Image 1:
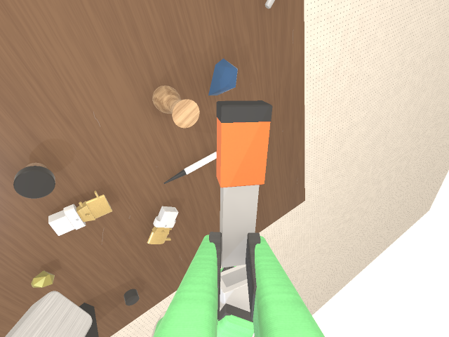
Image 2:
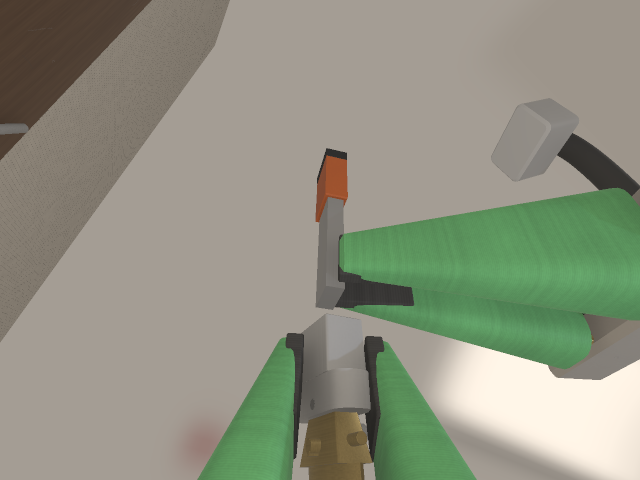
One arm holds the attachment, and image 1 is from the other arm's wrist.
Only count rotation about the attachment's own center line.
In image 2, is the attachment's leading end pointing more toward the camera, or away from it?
away
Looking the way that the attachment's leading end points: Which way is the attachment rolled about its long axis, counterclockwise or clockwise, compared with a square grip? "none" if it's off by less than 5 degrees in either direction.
clockwise
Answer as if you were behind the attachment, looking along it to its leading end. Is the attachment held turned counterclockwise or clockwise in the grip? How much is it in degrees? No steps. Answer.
clockwise, 25 degrees
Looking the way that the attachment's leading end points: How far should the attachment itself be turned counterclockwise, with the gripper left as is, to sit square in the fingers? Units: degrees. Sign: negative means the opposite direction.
25
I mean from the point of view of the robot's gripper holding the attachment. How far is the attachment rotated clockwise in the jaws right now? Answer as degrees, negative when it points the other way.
25
